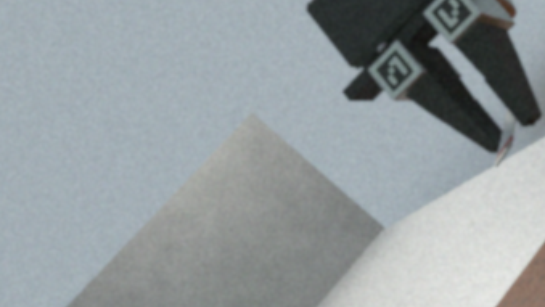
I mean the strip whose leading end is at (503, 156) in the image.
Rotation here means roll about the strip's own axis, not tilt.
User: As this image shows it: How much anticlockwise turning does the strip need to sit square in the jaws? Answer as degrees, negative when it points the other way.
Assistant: -13.5
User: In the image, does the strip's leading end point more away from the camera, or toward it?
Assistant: toward
